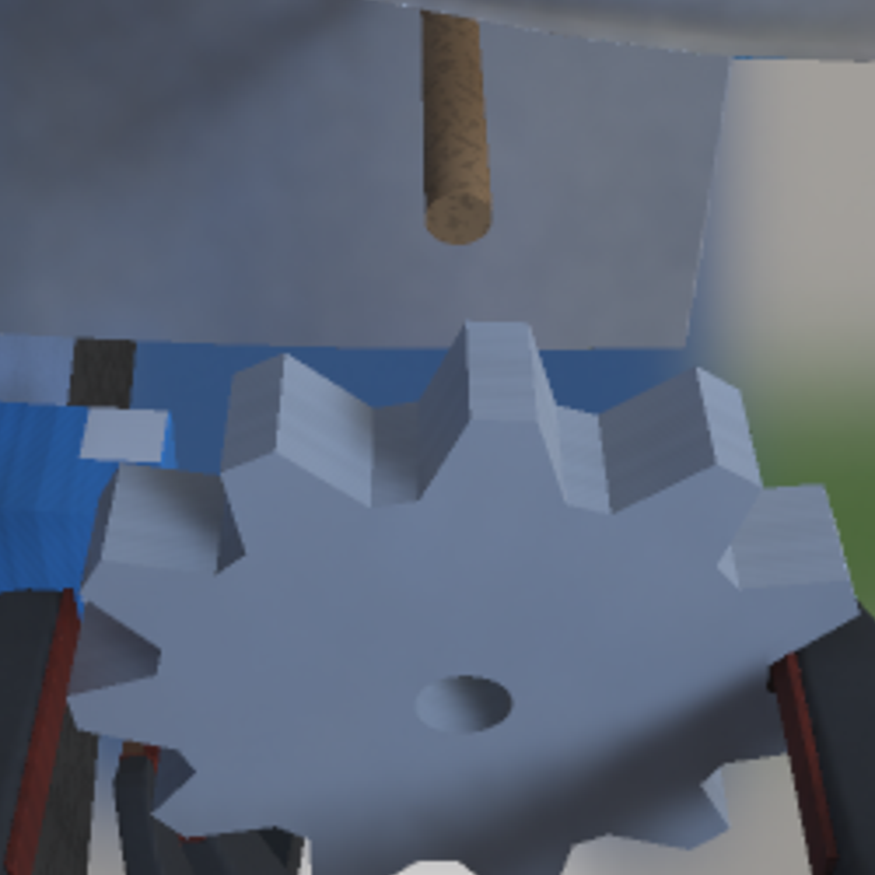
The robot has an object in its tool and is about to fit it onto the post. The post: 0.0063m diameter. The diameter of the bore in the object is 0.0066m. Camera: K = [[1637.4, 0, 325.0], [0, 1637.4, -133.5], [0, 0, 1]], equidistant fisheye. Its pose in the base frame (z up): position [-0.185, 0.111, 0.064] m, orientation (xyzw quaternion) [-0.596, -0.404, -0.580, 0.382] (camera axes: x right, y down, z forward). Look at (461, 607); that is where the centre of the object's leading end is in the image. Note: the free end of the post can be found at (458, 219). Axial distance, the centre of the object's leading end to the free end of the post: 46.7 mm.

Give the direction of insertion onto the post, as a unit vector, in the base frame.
[-0.09, 1.00, 0.00]

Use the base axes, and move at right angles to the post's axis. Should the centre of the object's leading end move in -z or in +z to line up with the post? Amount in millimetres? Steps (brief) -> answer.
Move right ≈ 0.9 mm, along [-0.07, -0.01, 1.00]
Move away from the camera ≈ 2.5 mm, along [0.99, 0.09, 0.07]
z: 0.9 × 1.0 + 2.5 × 0.07 = 1.1 mm
Final answer: +z, 1.1 mm

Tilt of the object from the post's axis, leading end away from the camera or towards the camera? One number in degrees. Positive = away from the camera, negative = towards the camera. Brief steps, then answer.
Leading end at (461, 607)
10 mm back along its center line: (463, 716)
If it were straight, that would be at (463, 722)
The difference has a component of 6.0 px towards the camera
At about 7.69 px/mm, that's 6.0 / 7.69 = 0.8 mm
Its rear end leans asin(0.8 / 10) = 5° that way, so its leading end points away from the camera
Final answer: 5

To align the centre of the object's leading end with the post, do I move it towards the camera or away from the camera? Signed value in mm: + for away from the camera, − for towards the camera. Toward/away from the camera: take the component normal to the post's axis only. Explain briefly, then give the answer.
Leading end at (461, 607), post at (458, 219)
Gap along the axis ≈ 46.7 mm
Pushed straight on, it lands at (448, 199)
Its miss has a component of 20.8 px towards the camera
Scale that way ≈ 8.22 px/mm
Offset = 20.8 / 8.22 = 2.5 mm
Final answer: 2.5

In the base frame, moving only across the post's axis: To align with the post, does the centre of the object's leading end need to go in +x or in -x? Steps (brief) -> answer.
Move right ≈ 0.9 mm, along [-0.07, -0.01, 1.00]
Move away from the camera ≈ 2.5 mm, along [0.99, 0.09, 0.07]
x: 0.9 × -0.07 + 2.5 × 0.99 = 2.4 mm
Final answer: +x

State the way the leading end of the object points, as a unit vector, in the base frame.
[-0.01, 1.00, 0.00]
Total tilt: 4°
